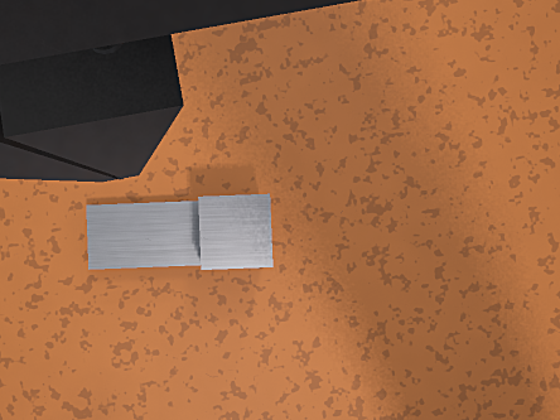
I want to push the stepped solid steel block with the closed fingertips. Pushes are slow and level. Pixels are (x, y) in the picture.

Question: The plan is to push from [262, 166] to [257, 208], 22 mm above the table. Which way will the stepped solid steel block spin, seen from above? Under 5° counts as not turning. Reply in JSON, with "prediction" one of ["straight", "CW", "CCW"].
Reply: {"prediction": "CW"}

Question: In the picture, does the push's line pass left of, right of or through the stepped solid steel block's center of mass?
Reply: Right of it

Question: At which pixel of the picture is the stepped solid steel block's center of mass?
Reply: [205, 232]

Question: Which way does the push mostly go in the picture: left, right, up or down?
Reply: down
